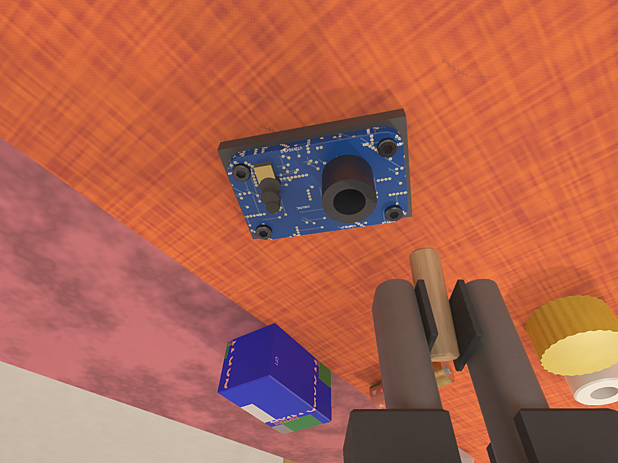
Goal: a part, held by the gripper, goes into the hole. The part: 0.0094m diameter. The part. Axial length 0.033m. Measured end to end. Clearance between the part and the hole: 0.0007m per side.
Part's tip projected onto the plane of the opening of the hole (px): x=416, y=227
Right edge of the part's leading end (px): x=436, y=251
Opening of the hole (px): x=349, y=202
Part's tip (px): x=423, y=252

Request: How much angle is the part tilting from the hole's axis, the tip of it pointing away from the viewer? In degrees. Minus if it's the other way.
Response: -21

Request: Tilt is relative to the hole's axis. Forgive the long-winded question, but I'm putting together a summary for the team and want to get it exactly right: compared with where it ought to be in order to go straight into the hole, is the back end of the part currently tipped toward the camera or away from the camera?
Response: Away
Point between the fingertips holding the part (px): x=432, y=299
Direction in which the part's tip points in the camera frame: [-0.03, -0.88, 0.47]

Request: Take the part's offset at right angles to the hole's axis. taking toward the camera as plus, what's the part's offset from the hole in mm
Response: -15.7 mm

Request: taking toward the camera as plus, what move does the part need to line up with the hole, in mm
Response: +15.7 mm

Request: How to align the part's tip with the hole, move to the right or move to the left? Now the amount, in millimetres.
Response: Left, 20.3 mm

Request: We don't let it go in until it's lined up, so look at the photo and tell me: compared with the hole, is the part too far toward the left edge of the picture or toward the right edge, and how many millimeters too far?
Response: Toward the right edge, 20.3 mm
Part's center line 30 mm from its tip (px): x=440, y=348
